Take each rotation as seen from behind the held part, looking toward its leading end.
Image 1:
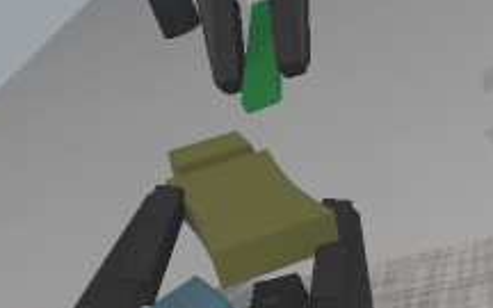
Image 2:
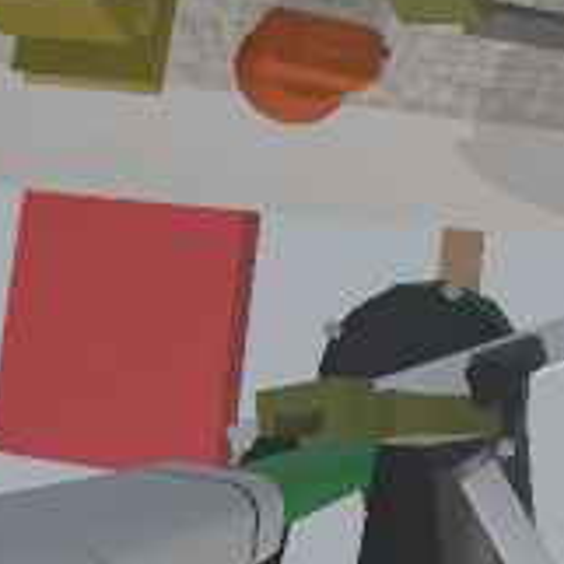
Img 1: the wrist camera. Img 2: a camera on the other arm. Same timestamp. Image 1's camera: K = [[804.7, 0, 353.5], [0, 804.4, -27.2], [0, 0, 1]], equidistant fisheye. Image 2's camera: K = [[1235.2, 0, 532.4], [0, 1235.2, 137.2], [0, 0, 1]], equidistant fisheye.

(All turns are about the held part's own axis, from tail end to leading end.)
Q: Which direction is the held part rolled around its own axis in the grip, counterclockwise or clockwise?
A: counterclockwise
